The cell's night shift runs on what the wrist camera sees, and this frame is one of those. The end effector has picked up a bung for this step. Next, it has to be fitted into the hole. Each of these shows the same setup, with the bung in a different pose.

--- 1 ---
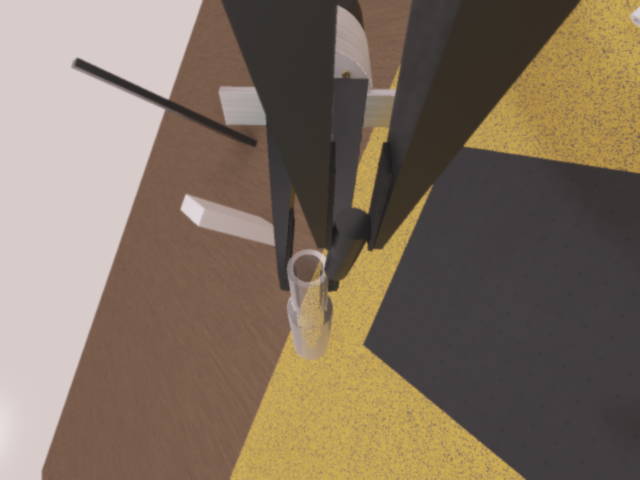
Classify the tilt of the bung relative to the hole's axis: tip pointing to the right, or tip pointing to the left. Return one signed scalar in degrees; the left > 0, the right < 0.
7

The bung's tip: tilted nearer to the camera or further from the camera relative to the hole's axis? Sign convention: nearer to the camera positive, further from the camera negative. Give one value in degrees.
0

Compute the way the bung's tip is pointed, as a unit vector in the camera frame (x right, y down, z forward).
[-0.13, 0.50, 0.86]

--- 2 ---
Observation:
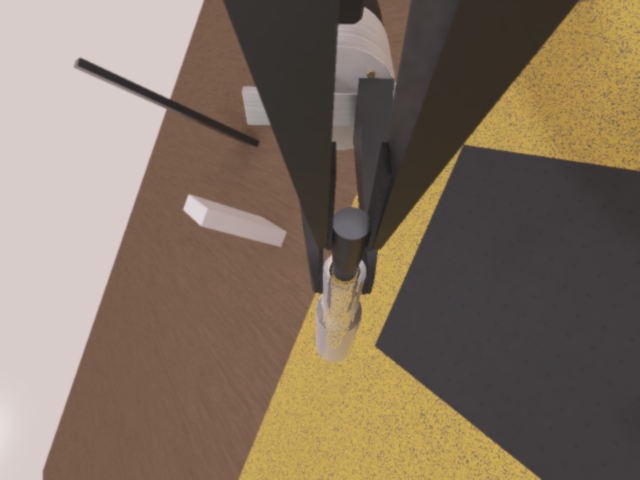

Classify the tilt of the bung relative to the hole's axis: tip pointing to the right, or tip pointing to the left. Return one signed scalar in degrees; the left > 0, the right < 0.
0

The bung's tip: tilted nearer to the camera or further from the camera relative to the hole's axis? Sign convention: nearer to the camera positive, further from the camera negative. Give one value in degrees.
0

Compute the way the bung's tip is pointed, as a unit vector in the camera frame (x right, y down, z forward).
[-0.01, 0.51, 0.86]
